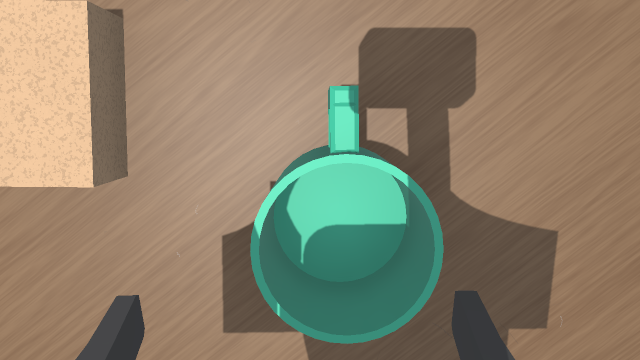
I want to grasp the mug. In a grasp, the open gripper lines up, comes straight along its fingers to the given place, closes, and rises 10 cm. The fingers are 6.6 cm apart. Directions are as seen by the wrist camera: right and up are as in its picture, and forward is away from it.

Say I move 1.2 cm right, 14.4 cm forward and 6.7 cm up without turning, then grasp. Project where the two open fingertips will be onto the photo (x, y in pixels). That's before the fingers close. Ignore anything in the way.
(262, 93) and (407, 91)

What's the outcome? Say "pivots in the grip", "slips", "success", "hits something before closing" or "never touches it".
success

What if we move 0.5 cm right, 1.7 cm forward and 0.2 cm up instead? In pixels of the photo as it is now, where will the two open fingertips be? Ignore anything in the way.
(184, 288) and (458, 284)

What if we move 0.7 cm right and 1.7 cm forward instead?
(193, 296) and (468, 292)
